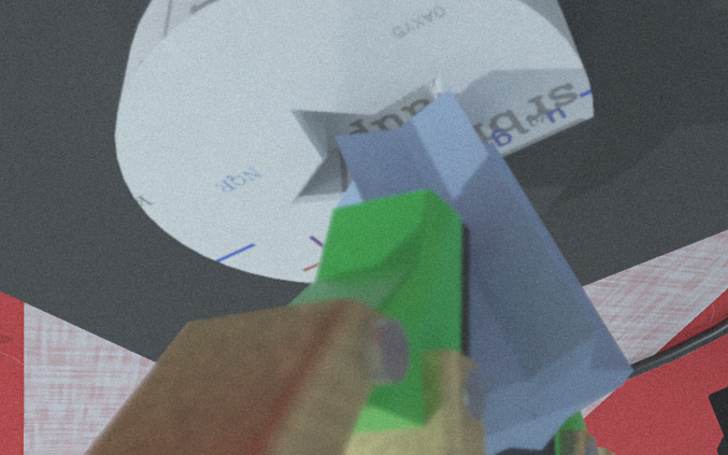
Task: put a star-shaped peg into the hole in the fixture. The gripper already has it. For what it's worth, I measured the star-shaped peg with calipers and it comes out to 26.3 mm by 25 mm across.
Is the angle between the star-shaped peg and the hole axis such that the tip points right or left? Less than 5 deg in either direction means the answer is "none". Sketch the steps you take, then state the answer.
Tip at x=405, y=157
30 mm back along its center line: x=494, y=334
If it were straight, that would be at x=432, y=351
The difference has a component of 63.8 px right
At about 8.53 px/mm, that's 63.8 / 8.53 = 7.5 mm
Its rear end leans asin(7.5 / 30) = 14° that way, so its tip points left
Answer: Left
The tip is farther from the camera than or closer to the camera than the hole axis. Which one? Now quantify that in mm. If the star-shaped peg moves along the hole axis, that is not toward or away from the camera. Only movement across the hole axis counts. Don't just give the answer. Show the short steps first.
Tip at x=405, y=157, hole at x=388, y=158
Gap along the axis ≈ 4.0 mm
Pushed straight in, it lands at x=402, y=136
Its miss has a component of 19.7 px closer to the camera
Scale that way ≈ 4.45 px/mm
Offset = 19.7 / 4.45 = 4.4 mm
Answer: 4.4 mm closer
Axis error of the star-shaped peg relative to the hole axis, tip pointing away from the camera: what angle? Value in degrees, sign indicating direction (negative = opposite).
0
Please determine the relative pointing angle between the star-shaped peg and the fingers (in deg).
26
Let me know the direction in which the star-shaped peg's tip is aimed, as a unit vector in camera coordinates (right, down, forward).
[-0.40, -0.67, 0.62]
